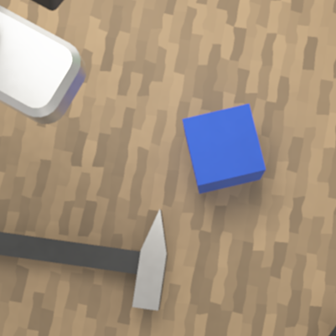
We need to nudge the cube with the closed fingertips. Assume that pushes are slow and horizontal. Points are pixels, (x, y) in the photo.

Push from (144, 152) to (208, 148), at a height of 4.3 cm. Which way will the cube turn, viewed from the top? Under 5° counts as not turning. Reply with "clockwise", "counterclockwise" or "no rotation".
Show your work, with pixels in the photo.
In the photo, it goes mostly right.
The center of mass is at (223, 150).
The push's line passes through the center of mass.
Pushing right, through the center of mass, slides it with almost no turn.
Answer: no rotation
